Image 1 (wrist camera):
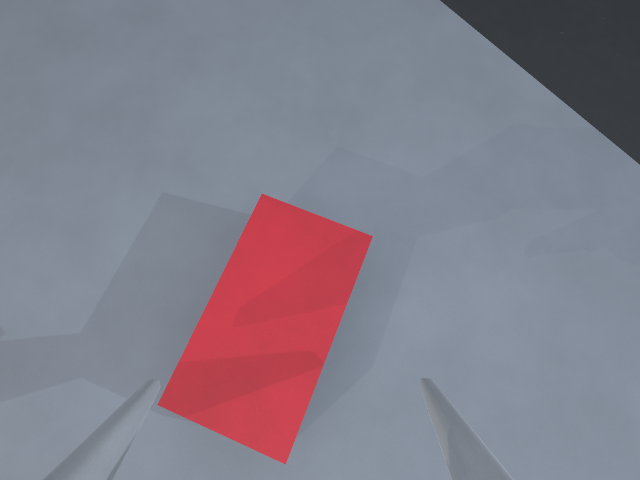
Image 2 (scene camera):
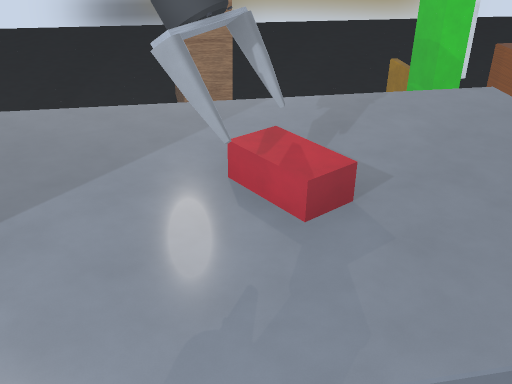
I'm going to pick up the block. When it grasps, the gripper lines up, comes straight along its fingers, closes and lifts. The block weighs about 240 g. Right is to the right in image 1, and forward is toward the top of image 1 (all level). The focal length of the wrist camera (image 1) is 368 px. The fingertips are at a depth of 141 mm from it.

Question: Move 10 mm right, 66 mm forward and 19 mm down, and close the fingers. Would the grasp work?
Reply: No
